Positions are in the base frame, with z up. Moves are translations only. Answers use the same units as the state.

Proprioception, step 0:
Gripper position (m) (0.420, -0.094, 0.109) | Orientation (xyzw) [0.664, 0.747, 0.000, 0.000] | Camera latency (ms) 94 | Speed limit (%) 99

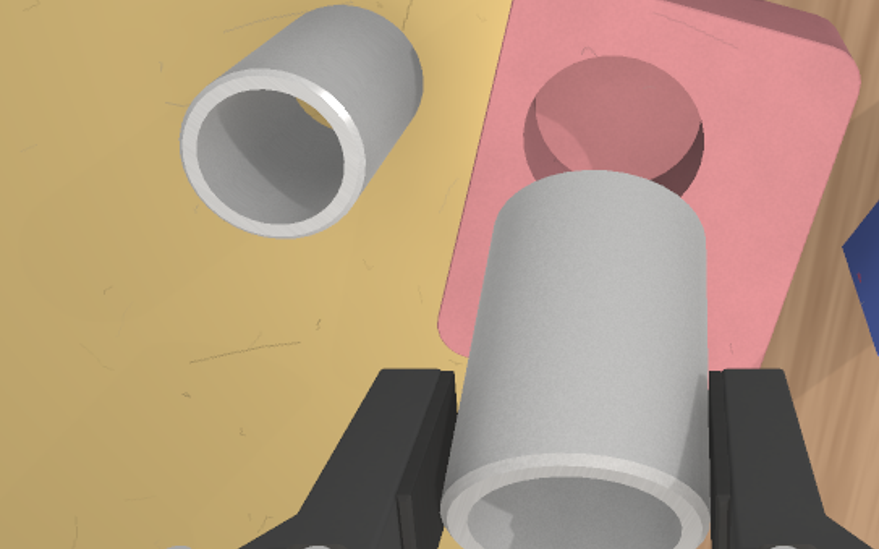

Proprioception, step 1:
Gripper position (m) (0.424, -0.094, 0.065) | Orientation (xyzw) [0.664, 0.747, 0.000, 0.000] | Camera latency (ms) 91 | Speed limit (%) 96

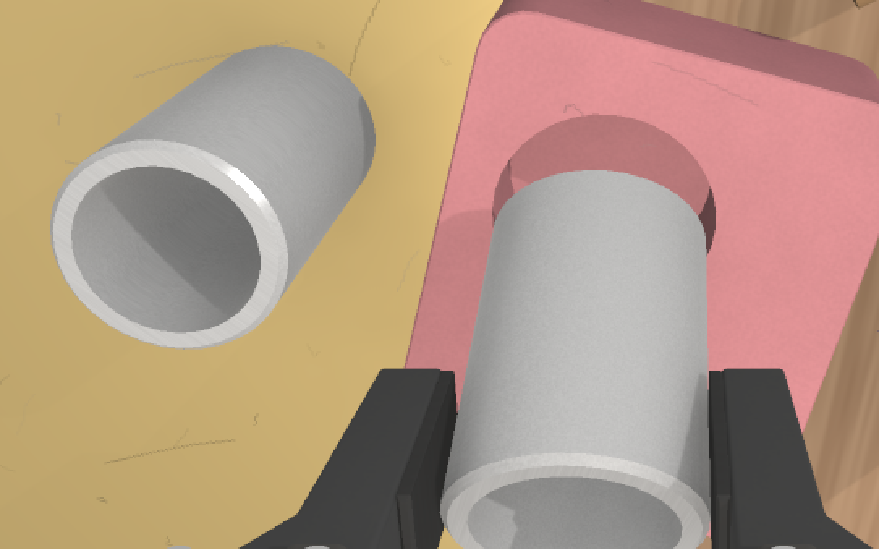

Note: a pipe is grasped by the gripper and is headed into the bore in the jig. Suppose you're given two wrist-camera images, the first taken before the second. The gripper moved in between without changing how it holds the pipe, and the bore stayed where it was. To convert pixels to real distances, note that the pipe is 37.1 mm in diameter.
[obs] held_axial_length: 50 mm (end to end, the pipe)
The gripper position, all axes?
(0.424, -0.094, 0.065)
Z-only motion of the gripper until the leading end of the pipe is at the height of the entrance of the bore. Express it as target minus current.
(0.000, 0.000, -0.007)
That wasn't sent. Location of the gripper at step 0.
(0.420, -0.094, 0.109)
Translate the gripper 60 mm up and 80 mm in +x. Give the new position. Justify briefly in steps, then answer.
Now at (0.424, -0.094, 0.065)
Move by (0.080, 0.000, 0.060)
x: 0.424 + 0.080 = 0.504
y: -0.094 + 0.000 = -0.094
z: 0.065 + 0.060 = 0.125
Answer: (0.504, -0.094, 0.125)
